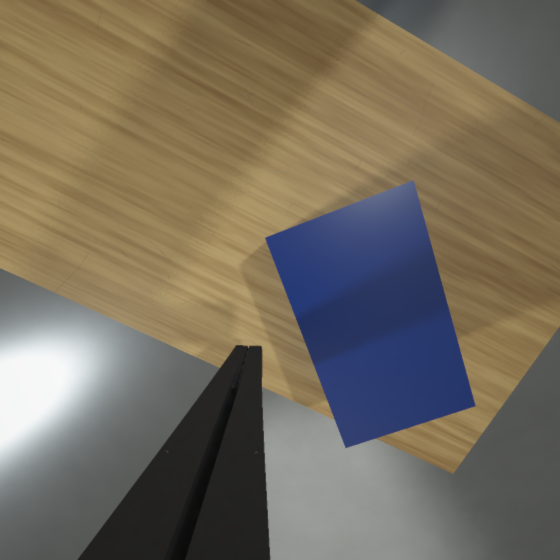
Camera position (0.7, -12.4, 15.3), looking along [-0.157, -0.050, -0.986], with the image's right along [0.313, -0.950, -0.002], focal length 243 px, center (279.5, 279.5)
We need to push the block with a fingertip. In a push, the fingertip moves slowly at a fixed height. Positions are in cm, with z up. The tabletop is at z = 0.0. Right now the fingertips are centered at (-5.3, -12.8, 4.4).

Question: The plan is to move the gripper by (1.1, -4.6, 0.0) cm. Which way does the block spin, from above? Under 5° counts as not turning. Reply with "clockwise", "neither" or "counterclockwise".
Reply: counterclockwise

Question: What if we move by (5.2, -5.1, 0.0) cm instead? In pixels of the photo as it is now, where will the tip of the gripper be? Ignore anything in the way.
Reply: (388, 294)

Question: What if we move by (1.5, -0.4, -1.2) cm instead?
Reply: (267, 326)

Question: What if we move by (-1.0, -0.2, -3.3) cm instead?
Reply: (254, 350)

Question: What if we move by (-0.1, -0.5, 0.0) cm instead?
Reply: (257, 366)
